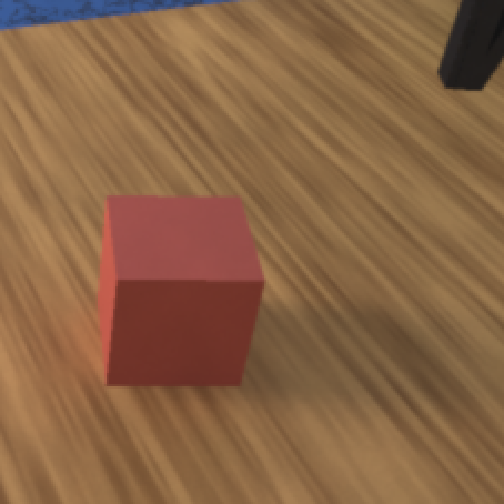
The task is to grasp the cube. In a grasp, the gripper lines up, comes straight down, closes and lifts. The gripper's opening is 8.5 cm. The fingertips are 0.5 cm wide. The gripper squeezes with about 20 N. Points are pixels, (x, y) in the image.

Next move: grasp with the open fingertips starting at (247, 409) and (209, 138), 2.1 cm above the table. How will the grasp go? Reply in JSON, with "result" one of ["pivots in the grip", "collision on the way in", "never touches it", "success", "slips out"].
{"result": "success"}
